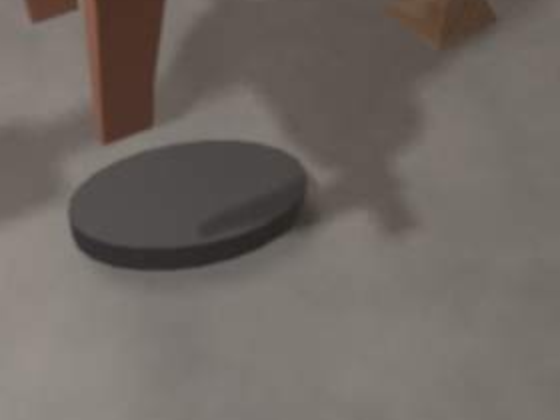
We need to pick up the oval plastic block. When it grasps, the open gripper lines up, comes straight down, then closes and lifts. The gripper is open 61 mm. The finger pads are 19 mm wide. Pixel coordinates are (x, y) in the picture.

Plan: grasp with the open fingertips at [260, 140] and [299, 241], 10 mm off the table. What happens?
It's held firmly, and lifts cleanly.
